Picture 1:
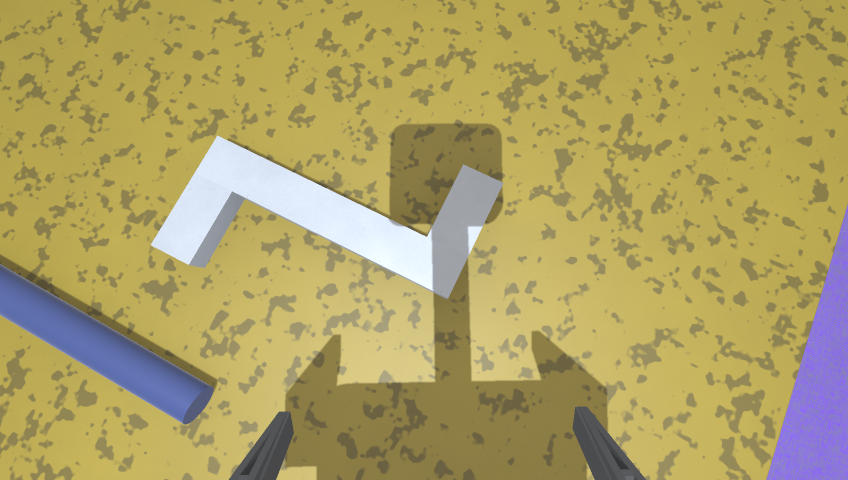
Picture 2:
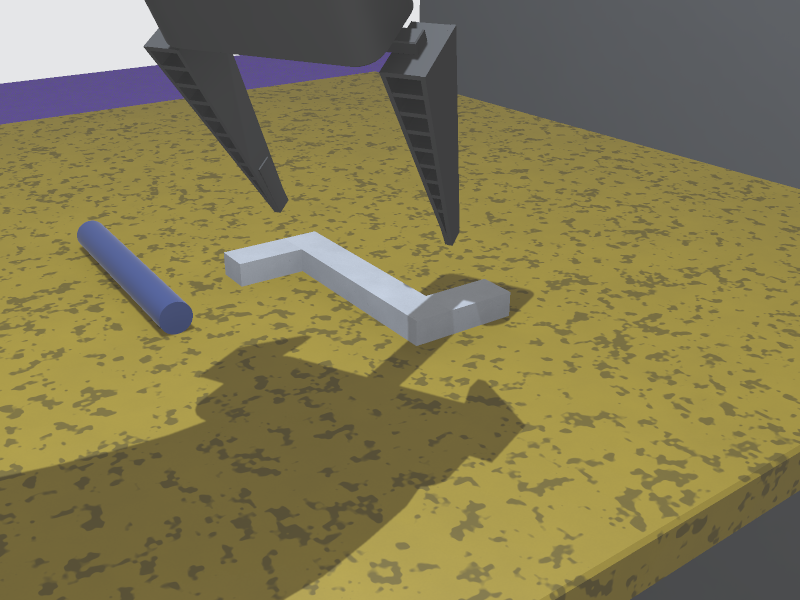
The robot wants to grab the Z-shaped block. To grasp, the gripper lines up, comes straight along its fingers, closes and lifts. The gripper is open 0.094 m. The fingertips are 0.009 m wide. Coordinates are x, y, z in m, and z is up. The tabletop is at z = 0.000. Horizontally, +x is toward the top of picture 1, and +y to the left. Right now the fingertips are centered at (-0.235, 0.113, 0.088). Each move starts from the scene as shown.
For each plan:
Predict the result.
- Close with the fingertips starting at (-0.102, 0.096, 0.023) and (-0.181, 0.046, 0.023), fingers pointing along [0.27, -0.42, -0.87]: The fingers miss it, and close on air.
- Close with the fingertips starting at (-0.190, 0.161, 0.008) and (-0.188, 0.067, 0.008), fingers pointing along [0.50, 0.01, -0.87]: It slips out as the fingers close.
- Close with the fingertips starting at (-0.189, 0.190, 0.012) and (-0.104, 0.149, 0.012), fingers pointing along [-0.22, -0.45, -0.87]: It's held firmly, and lifts cleanly.
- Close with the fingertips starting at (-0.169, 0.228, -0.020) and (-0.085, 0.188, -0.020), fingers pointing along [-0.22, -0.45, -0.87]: A finger hits the Z-shaped block on the way in.
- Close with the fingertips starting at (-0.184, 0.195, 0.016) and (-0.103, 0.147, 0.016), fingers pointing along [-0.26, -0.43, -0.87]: It's held firmly, and lifts cleanly.
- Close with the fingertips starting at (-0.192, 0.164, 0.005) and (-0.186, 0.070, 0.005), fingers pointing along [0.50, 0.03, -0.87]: A finger catches its edge, and pushes it aside.
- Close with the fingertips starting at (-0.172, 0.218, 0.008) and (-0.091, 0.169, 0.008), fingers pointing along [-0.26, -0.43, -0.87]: It's held firmly, and lifts cleanly.
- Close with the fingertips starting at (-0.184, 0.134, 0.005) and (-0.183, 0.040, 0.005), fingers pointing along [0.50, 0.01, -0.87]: A finger catches its edge, and pushes it aside.
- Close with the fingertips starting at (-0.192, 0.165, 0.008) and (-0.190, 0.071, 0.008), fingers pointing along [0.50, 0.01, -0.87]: A finger catches its edge, and pushes it aside.
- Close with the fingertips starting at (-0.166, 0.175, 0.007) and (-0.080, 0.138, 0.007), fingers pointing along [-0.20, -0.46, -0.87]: It's held firmly, and lifts cleanly.
